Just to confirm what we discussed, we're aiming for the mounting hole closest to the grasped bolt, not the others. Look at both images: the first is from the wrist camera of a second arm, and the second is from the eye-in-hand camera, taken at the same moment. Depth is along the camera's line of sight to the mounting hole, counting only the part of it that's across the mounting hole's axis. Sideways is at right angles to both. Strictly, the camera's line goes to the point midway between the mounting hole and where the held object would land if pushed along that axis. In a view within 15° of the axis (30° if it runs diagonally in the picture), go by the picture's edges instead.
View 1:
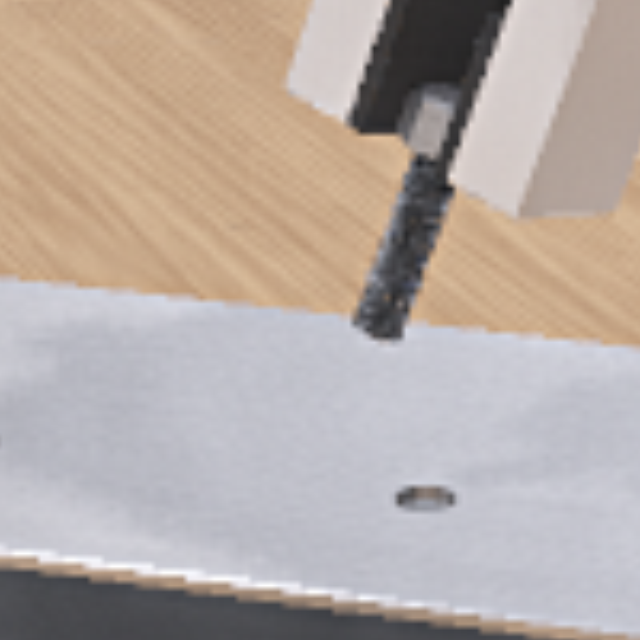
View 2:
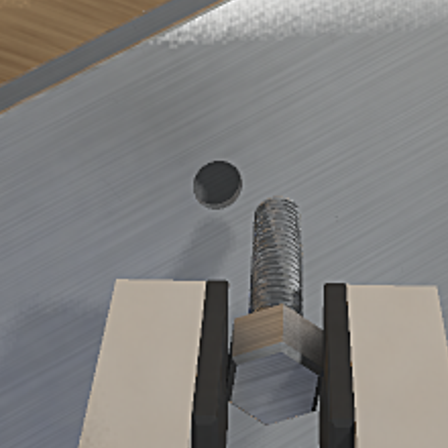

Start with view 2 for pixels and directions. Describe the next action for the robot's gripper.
Swing the grasped bolt's rear end 17 degrees to the right and 9 degrees toward the viewer, pivoting on its tip. Move the grasped bolt 5 mm to the left and 1 mm away from the viewer. Then push it straight in.
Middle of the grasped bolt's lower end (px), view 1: (375, 331)
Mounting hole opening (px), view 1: (425, 499)
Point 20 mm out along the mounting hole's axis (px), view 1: (426, 336)
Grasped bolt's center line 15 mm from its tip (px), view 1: (420, 207)
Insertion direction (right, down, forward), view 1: [-0.03, 0.91, 0.41]
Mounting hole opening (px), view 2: (217, 185)
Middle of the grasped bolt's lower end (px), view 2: (277, 215)
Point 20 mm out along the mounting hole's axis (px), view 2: (242, 242)
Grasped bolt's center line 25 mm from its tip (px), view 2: (274, 368)
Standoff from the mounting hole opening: 20 mm
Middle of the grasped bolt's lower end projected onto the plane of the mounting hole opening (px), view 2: (248, 160)
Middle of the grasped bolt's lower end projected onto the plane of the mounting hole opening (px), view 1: (376, 497)
